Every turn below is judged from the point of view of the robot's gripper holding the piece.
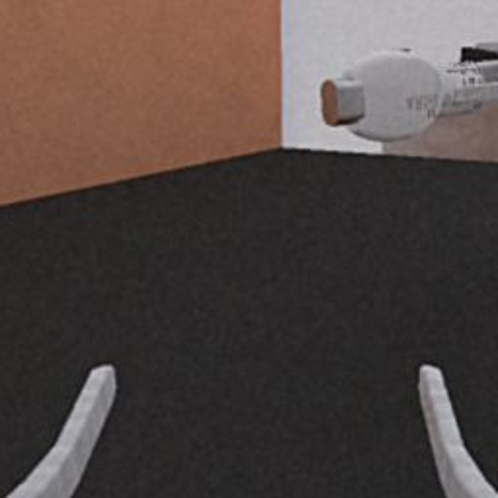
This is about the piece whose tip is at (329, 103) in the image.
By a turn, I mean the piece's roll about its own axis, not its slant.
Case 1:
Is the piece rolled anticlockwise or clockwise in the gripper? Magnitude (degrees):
clockwise, 11°
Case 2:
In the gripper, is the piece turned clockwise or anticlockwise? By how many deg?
clockwise, 11°
